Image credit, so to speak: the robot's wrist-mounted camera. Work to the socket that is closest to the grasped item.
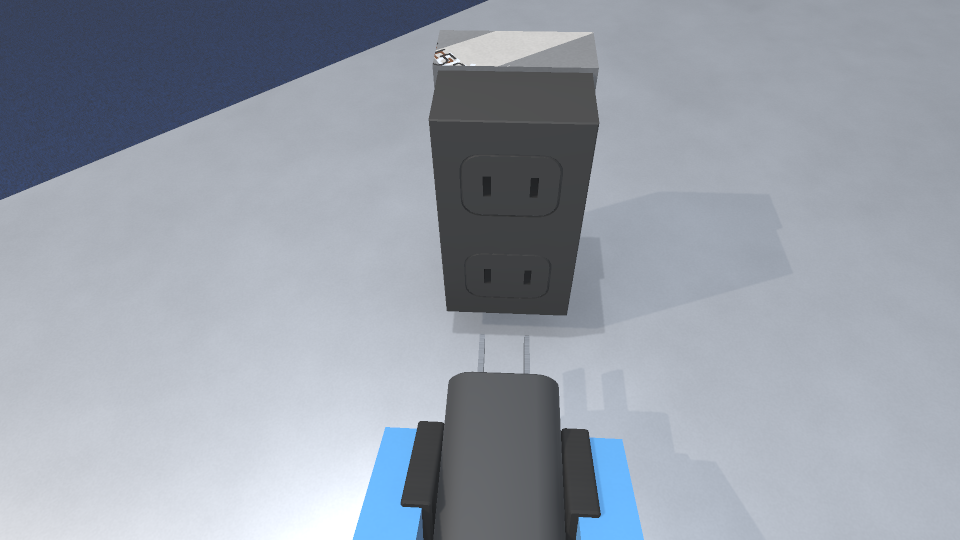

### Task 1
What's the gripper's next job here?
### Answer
It's lined up and straight, so guide it straight in.
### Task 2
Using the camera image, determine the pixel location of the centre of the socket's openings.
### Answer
(507, 277)
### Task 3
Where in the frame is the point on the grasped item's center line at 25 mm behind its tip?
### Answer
(502, 420)
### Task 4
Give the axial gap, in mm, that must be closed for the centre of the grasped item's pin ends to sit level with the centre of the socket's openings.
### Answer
24 mm
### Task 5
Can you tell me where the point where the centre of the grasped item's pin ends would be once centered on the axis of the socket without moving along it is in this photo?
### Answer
(505, 340)
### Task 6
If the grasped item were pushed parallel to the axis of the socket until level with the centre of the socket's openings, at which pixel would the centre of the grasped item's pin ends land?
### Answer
(506, 276)
